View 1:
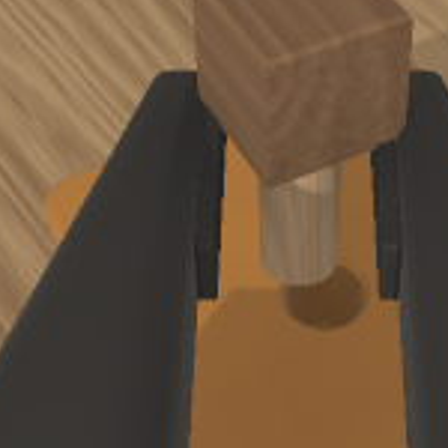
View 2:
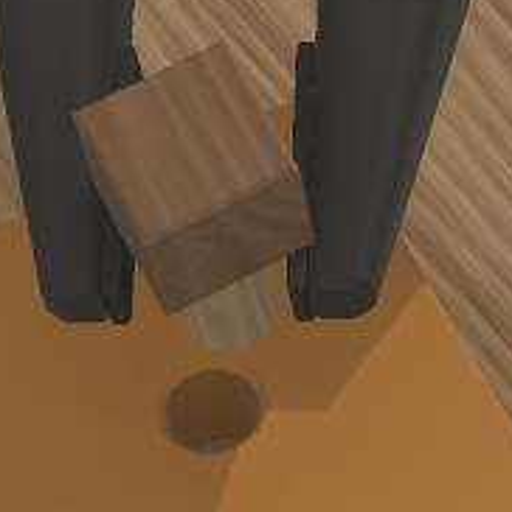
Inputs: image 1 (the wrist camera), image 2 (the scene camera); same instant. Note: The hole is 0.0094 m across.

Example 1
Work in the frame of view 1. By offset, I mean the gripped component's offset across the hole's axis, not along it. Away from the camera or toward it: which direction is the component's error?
Toward the camera.
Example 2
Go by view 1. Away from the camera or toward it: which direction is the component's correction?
Away from the camera.
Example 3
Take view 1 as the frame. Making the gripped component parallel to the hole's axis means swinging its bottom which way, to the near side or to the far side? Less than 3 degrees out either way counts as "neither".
far side
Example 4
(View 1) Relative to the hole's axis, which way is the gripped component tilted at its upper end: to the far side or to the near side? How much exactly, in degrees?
far side, 7 degrees
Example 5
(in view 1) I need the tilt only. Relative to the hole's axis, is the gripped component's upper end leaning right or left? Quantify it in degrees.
right, 1 degree
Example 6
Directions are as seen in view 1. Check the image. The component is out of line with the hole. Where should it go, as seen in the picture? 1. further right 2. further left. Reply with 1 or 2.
1
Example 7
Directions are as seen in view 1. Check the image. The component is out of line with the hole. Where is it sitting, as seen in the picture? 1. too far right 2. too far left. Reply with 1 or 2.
2
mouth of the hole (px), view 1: (325,292)
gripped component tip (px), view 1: (299,255)
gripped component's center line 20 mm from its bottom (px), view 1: (300,121)
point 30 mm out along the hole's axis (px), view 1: (324,126)
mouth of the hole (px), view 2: (211,406)
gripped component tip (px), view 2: (231,310)
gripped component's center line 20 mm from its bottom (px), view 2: (206,217)
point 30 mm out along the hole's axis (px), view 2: (180,240)
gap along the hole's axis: 12.2 mm
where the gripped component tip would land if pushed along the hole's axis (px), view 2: (242,376)
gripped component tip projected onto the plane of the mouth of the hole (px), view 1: (301,316)
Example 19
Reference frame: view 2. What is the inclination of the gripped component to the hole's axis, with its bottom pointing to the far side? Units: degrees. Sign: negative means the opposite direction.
+6
